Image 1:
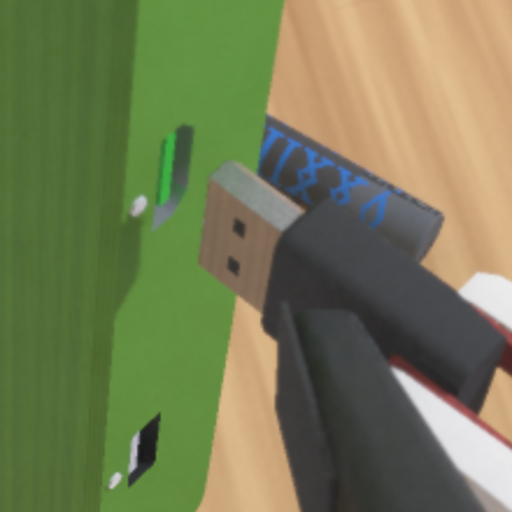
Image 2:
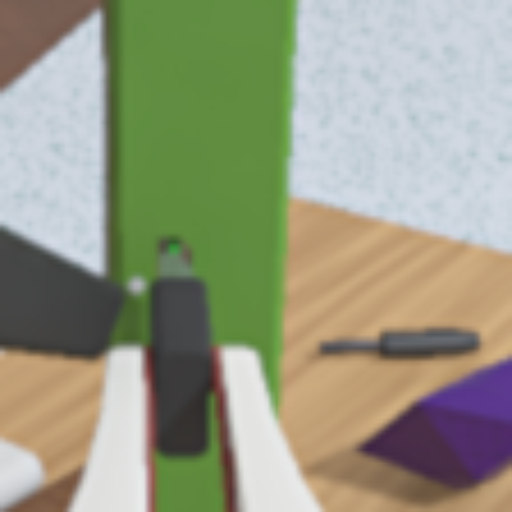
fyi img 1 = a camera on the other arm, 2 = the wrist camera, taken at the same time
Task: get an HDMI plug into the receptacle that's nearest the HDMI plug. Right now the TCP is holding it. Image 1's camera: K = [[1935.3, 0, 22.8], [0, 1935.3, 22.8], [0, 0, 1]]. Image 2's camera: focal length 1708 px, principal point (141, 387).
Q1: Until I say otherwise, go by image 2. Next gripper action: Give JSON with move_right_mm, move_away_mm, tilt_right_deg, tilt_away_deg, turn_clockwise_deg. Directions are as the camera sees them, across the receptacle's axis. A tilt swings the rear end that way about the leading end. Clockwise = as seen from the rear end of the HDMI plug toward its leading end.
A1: {"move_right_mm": 0.0, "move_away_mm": 0.0, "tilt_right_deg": 0, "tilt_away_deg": 0, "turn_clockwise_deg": 0}
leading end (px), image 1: (217, 206)
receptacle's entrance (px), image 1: (173, 173)
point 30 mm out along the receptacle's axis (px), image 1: (428, 368)
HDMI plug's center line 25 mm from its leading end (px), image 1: (433, 370)
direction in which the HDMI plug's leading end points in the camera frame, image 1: [-0.71, -0.53, 0.46]
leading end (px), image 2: (175, 301)
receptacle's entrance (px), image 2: (174, 284)
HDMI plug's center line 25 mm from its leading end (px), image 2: (181, 390)
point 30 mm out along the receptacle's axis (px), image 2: (180, 388)
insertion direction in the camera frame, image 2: [-0.01, -0.48, 0.88]
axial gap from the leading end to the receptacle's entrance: 5.4 mm
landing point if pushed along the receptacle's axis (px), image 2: (174, 284)
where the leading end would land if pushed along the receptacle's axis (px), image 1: (173, 173)
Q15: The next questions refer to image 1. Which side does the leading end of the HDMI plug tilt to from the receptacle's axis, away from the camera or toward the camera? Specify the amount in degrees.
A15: 0°
